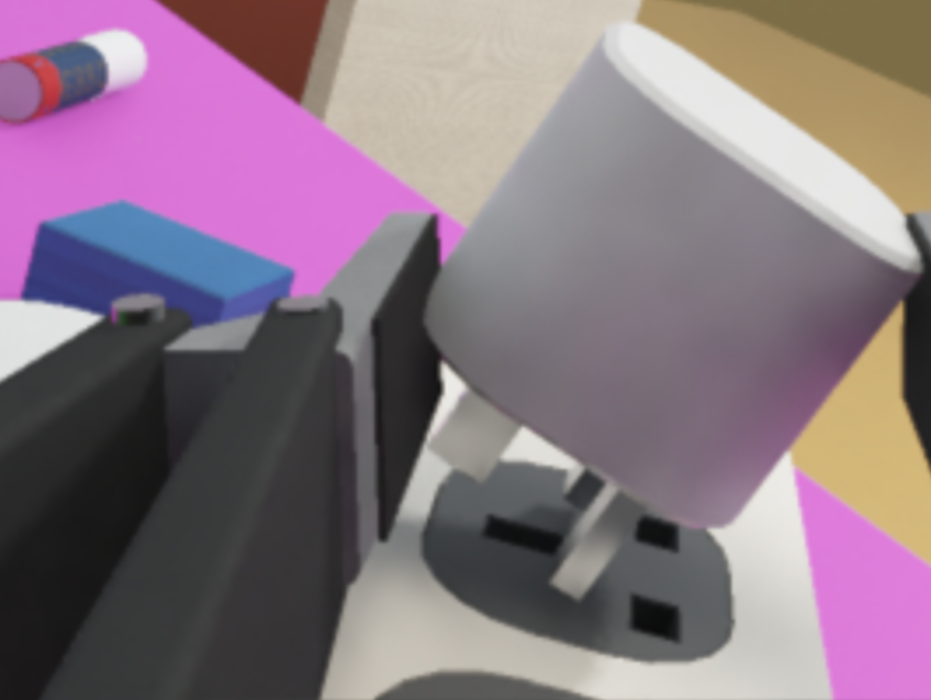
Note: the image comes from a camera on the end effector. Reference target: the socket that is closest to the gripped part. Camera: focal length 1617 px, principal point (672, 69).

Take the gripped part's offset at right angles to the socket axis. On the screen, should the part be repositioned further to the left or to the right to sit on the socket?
It should be repositioned further to the right.
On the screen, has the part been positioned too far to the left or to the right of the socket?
It has been positioned too far to the left.
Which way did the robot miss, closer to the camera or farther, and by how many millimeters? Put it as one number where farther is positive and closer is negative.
-2.0 mm
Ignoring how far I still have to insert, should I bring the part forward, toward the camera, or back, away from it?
I should bring it back.
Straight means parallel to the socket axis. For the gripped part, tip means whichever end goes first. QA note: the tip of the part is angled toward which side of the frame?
Left
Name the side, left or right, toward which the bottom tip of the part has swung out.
left
